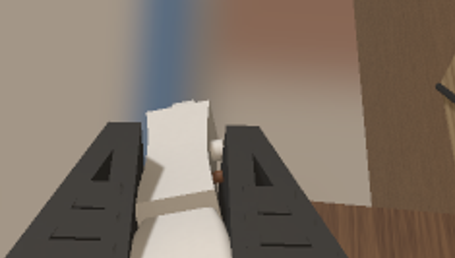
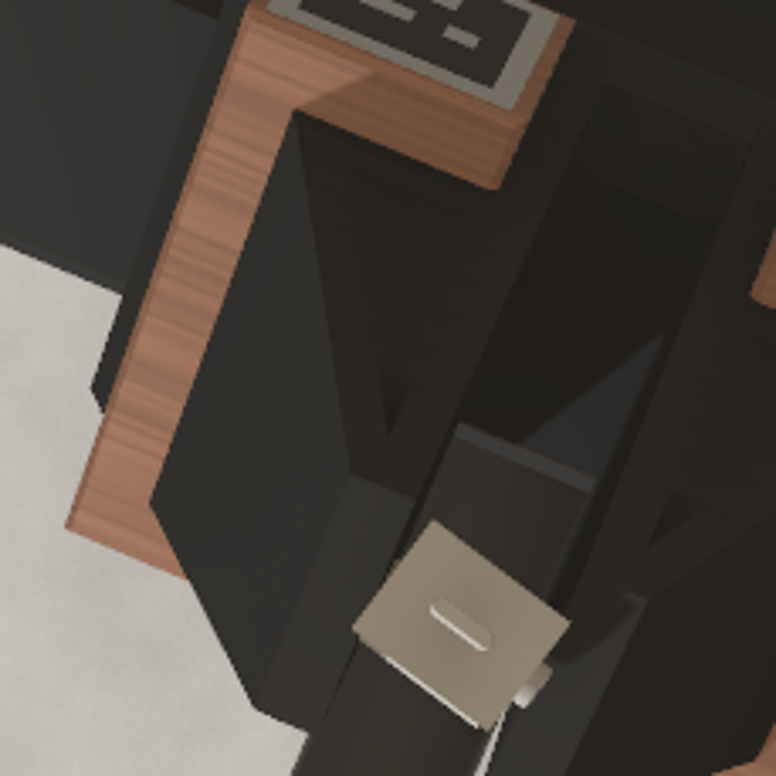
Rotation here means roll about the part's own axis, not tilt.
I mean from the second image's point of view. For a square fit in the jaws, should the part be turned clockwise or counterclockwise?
counterclockwise
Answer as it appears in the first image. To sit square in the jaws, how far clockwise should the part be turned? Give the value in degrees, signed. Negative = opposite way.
14
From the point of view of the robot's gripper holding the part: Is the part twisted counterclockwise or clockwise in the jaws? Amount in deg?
counterclockwise, 14 degrees
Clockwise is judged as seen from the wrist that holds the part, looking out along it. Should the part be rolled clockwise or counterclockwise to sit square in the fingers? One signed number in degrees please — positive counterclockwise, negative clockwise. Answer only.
-14
